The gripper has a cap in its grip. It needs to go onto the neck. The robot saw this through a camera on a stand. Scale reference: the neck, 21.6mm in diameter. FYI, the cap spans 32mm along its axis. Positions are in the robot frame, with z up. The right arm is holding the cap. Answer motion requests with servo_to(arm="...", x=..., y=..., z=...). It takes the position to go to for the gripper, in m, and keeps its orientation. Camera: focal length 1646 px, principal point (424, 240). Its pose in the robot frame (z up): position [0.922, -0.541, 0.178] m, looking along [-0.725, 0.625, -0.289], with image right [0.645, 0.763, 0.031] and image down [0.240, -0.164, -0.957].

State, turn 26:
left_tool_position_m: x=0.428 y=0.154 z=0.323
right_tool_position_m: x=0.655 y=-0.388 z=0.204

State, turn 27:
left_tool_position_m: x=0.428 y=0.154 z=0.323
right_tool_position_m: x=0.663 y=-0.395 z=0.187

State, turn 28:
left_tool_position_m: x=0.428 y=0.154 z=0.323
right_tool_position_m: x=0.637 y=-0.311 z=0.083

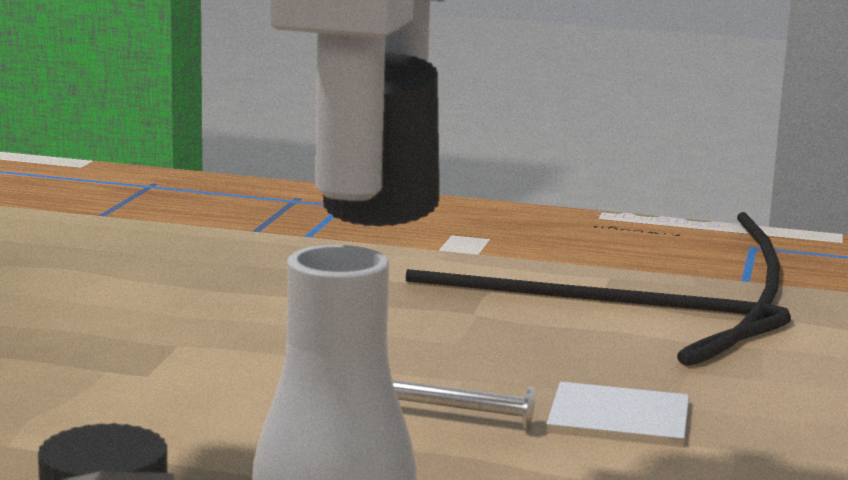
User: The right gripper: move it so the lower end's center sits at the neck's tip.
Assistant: servo_to(arm="right", x=0.658, y=-0.340, z=0.080)
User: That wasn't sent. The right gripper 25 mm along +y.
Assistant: servo_to(arm="right", x=0.637, y=-0.286, z=0.083)
